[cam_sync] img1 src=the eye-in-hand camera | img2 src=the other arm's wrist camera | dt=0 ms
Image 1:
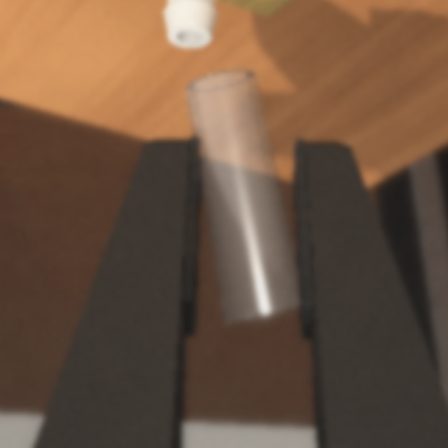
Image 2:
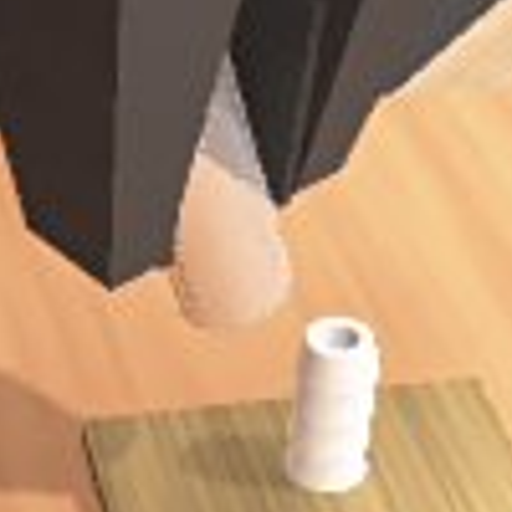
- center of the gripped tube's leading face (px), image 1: [220, 80]
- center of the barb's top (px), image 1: [189, 37]
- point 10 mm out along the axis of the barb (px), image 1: [186, 108]
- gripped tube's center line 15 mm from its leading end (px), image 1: [243, 197]
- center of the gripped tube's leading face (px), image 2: [236, 296]
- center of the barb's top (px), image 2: [339, 337]
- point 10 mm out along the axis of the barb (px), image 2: [351, 241]
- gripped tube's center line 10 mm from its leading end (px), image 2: [207, 202]
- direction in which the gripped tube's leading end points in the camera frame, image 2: [0.30, 0.68, 0.67]
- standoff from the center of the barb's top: 1.7 mm
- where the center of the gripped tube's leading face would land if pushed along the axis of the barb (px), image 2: [235, 311]
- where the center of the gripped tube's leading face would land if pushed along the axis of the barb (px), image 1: [220, 69]
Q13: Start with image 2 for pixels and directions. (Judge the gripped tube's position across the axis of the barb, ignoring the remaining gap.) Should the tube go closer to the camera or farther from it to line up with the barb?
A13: Closer
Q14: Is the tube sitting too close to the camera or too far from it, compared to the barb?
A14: Too far
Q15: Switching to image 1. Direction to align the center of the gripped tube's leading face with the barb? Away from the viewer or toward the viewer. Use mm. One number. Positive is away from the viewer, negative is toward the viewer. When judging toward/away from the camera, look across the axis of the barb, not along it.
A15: -8.7
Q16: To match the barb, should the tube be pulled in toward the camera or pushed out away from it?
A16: Pulled in
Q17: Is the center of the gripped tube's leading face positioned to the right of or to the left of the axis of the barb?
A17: right
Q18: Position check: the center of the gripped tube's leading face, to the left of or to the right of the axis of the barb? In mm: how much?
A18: right, 4.6 mm
